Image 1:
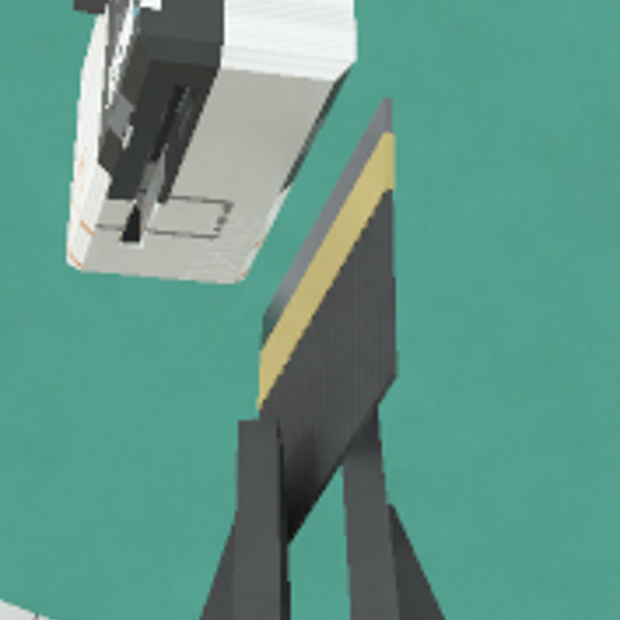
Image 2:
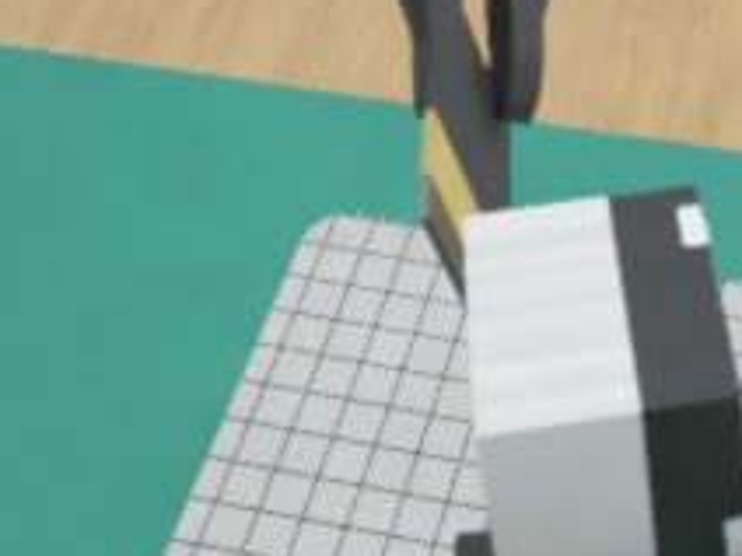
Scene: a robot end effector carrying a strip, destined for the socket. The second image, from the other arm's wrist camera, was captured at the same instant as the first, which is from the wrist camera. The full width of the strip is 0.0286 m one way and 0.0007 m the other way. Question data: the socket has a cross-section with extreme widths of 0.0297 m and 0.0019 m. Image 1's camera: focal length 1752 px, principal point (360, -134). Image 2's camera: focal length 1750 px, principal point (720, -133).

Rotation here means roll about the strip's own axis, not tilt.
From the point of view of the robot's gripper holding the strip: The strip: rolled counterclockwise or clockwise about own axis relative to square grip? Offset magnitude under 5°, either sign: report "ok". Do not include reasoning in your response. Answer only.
Clockwise

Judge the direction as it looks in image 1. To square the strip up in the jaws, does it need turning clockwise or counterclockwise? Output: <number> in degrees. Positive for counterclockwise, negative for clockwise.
25

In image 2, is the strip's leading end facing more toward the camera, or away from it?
Toward
